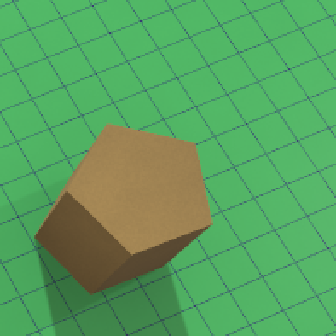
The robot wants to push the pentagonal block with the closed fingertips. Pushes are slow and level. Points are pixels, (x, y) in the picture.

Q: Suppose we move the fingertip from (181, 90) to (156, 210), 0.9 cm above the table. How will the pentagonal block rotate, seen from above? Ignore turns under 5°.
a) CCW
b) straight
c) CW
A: c
